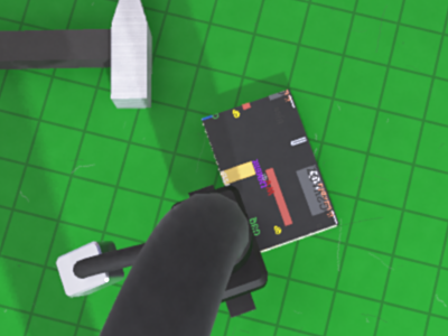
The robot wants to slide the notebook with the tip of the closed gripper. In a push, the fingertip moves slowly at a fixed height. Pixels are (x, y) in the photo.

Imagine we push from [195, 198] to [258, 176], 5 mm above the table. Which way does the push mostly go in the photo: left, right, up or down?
right

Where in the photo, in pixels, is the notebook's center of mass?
[269, 172]

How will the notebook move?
It slides along with almost no turn.
